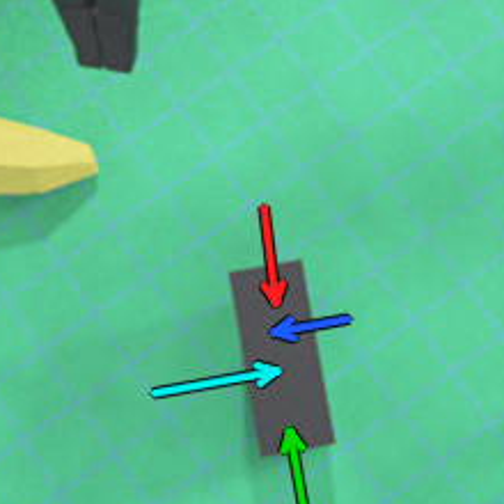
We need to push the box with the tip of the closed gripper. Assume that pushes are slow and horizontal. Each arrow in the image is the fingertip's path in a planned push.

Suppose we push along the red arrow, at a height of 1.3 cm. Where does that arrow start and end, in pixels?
From [263, 208] to [275, 302]

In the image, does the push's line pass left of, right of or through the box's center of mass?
Through it

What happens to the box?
It slides along with almost no turn.
